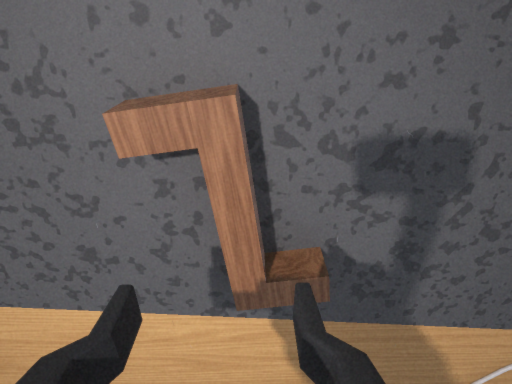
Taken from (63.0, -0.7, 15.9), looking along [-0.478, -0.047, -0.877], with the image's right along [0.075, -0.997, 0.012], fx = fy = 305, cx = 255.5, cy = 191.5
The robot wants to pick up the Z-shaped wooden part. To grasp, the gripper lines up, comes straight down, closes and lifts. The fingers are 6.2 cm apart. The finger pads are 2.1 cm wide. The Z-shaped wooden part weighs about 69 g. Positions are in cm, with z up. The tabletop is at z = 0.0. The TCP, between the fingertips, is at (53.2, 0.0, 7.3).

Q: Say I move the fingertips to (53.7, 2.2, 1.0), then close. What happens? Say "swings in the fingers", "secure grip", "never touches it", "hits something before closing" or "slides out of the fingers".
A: hits something before closing

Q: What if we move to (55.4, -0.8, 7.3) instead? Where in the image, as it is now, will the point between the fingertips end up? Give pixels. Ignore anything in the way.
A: (239, 261)
